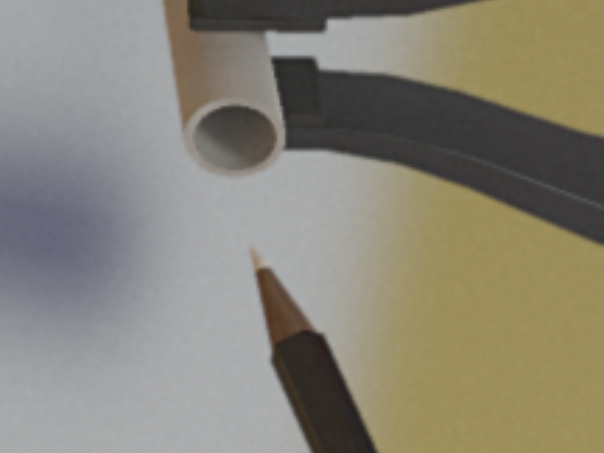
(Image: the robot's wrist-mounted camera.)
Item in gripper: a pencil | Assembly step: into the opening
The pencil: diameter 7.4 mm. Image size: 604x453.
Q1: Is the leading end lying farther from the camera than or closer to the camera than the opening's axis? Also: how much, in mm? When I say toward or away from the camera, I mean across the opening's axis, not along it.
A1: Closer, 5 mm
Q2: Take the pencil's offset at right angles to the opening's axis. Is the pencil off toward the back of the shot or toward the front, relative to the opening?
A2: Toward the front
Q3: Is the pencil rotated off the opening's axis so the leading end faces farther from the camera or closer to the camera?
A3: Closer
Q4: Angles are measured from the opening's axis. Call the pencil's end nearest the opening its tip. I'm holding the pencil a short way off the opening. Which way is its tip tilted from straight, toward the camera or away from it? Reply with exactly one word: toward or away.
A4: toward
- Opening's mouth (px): [235, 138]
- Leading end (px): [252, 247]
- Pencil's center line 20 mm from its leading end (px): [315, 387]
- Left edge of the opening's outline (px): [193, 143]
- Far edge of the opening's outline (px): [240, 170]
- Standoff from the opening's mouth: 24 mm
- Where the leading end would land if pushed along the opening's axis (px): [228, 110]
